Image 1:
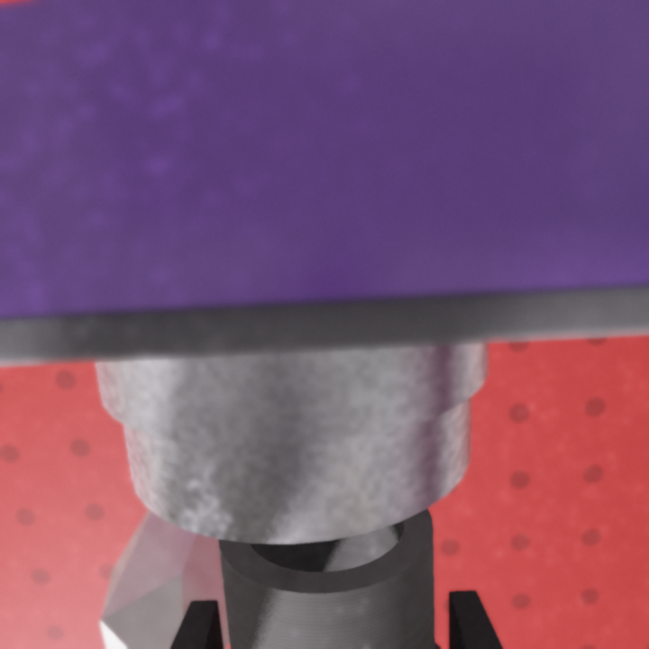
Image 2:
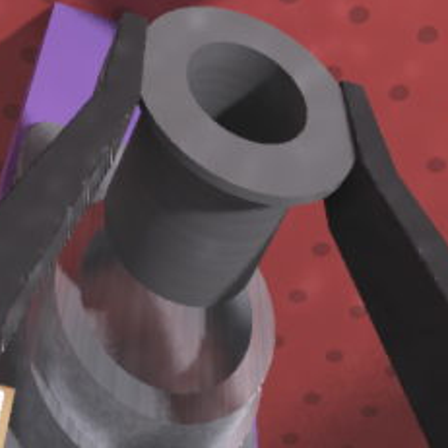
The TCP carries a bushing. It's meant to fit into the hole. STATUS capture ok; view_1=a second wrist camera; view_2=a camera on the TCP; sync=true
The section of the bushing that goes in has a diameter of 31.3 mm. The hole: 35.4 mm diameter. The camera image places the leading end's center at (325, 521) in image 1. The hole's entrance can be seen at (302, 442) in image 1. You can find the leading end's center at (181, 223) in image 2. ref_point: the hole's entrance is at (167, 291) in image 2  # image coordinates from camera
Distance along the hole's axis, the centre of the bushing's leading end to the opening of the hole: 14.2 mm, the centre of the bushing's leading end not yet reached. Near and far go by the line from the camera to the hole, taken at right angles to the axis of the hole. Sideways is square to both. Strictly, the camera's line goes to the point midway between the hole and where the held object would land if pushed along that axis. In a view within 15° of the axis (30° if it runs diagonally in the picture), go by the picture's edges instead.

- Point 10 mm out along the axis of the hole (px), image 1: (307, 507)
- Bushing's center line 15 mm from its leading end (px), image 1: (330, 609)
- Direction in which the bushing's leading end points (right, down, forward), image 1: [-0.06, -0.97, -0.23]
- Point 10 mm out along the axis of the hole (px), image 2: (185, 255)
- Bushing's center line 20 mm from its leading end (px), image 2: (219, 146)
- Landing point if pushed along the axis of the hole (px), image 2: (156, 275)
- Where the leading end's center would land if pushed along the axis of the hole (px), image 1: (319, 433)

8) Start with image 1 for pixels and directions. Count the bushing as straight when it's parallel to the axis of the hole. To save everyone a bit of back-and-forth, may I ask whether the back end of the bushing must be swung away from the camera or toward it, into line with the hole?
Away

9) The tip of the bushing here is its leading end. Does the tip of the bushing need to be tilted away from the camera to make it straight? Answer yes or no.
no

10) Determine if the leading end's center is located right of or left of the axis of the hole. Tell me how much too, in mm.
2.5 mm right

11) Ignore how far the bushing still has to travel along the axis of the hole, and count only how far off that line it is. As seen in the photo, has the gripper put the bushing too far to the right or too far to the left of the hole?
It has put it too far to the right.

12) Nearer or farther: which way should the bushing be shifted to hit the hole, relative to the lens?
Nearer

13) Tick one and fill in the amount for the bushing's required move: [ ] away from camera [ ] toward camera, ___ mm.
Toward camera, 2.5 mm
